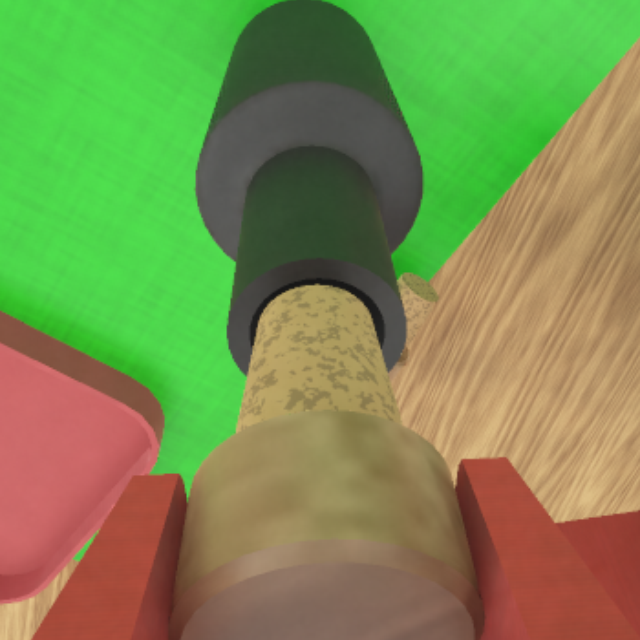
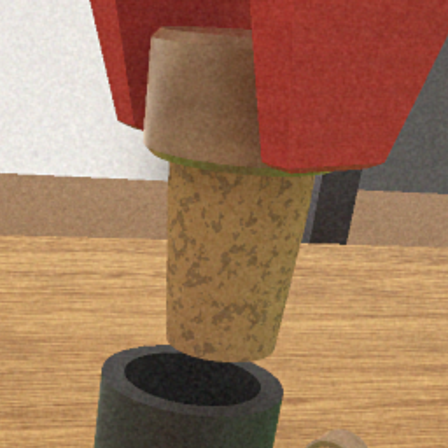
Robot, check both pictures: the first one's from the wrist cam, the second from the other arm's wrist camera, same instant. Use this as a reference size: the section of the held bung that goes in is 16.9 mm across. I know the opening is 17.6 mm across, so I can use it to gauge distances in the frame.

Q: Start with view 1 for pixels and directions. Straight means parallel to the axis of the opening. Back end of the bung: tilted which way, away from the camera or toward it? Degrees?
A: Away from the camera, 2°

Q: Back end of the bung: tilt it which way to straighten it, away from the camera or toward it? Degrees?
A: Toward the camera, 2°

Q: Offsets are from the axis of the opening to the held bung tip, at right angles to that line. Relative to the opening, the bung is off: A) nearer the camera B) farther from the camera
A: A

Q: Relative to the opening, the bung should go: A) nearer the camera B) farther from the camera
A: B
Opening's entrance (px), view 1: [317, 335]
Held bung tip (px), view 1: [315, 331]
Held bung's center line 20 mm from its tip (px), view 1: [321, 467]
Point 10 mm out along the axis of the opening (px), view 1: [320, 388]
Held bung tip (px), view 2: [220, 341]
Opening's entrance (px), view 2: [192, 377]
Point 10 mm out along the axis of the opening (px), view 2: [203, 303]
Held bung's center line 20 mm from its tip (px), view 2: [239, 184]
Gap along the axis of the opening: 4.4 mm
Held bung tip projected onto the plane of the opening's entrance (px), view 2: [215, 373]
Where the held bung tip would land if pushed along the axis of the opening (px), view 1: [314, 310]

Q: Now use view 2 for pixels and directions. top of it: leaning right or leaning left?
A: left
